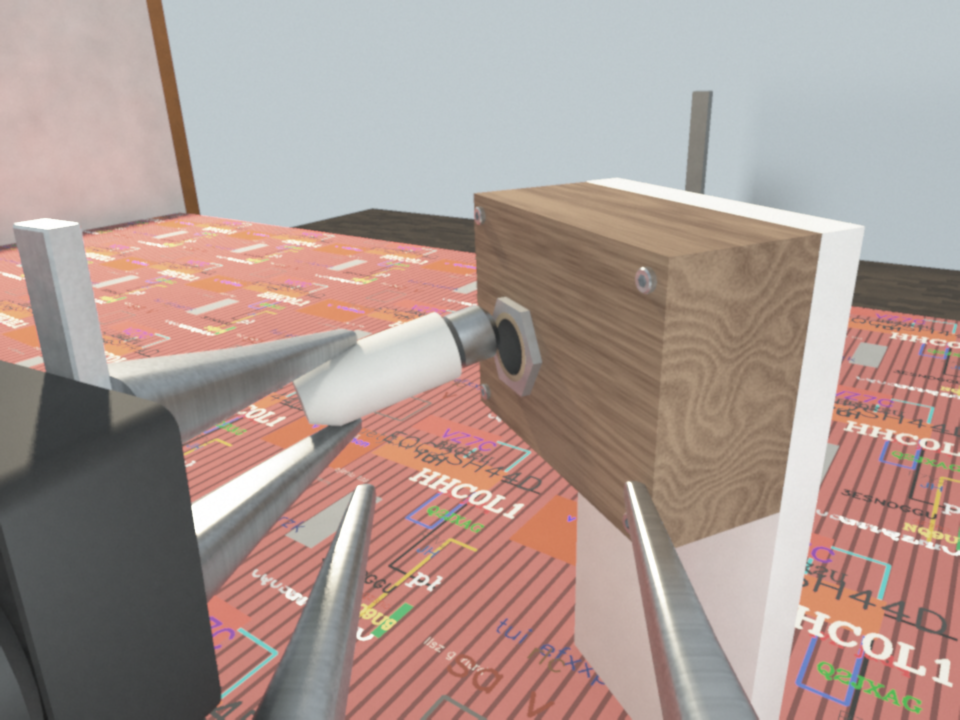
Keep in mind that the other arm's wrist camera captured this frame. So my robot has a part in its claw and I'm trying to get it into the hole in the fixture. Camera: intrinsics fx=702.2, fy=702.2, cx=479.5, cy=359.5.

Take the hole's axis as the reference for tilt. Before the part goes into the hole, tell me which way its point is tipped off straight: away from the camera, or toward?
Toward
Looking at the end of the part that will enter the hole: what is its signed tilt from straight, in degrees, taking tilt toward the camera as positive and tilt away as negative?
3°
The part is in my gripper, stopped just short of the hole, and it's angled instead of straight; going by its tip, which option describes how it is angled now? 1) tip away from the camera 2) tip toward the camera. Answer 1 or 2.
2
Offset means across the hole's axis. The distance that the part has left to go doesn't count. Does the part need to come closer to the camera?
Yes.
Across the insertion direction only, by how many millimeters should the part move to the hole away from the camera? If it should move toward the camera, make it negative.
-7.5 mm
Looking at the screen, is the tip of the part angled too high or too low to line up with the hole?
Too high
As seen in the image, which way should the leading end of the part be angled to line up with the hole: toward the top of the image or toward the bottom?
bottom
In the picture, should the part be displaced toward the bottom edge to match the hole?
Yes
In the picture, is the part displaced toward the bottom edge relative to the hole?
No
